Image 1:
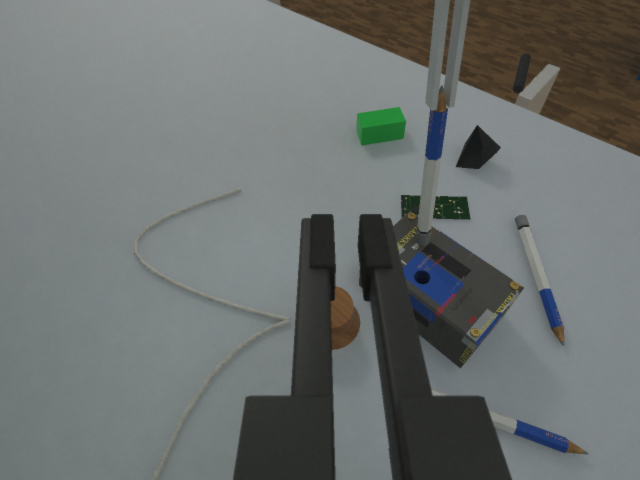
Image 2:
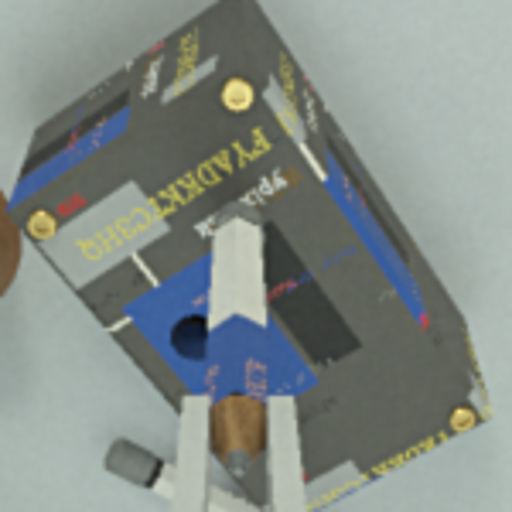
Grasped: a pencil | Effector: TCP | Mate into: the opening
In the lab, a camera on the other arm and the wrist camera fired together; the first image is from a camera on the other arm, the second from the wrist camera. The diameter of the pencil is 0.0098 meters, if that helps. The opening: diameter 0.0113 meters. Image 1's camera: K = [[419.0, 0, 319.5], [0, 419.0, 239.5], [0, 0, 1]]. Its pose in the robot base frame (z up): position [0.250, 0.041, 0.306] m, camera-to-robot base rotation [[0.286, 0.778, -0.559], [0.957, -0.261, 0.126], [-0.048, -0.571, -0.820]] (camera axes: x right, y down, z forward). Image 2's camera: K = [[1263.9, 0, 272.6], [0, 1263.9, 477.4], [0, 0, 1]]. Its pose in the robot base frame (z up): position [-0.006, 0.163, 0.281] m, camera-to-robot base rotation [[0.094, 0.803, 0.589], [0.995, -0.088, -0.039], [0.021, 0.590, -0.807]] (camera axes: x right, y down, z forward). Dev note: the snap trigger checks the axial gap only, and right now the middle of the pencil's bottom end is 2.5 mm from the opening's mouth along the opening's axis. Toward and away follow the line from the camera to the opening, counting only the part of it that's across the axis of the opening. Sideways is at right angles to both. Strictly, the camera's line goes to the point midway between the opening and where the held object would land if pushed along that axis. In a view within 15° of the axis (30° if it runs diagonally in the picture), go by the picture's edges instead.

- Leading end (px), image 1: (422, 241)
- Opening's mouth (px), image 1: (422, 277)
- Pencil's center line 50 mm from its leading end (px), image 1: (429, 186)
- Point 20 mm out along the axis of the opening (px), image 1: (426, 262)
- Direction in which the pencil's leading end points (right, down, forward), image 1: [0.08, 0.72, 0.69]
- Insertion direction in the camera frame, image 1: [0.05, 0.57, 0.82]
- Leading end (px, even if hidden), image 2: (238, 224)
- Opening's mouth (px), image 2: (196, 338)
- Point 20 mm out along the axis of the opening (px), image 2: (194, 388)
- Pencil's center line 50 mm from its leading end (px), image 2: (238, 298)
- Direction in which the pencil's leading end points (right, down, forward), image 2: [-0.03, -0.42, 0.91]
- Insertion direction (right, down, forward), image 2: [-0.02, -0.59, 0.81]
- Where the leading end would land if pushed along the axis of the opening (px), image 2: (238, 219)
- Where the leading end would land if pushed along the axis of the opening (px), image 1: (422, 243)
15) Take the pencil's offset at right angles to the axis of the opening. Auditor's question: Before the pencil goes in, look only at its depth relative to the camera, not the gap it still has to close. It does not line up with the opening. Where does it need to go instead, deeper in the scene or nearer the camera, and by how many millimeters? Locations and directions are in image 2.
Deeper in the scene, 27.5 mm
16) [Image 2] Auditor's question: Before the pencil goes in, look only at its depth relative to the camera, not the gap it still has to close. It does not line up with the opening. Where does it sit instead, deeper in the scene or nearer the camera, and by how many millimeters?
Nearer the camera, 27.5 mm
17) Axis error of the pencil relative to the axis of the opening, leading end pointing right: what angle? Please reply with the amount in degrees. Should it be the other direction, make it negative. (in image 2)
0.3
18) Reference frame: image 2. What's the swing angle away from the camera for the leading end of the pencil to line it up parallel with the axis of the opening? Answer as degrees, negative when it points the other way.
-11.3
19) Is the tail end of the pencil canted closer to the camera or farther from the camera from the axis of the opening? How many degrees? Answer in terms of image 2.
Closer, 11.3°
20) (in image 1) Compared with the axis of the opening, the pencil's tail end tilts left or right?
Left
